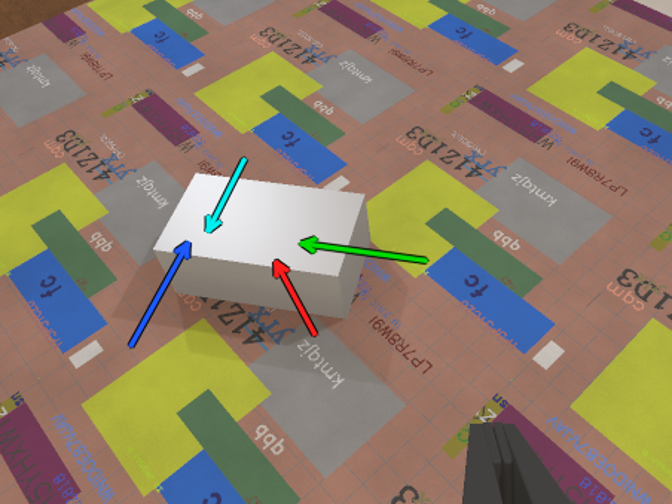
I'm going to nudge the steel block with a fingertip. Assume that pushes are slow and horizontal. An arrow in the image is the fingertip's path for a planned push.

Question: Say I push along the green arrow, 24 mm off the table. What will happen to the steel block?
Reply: It slides along with almost no turn.
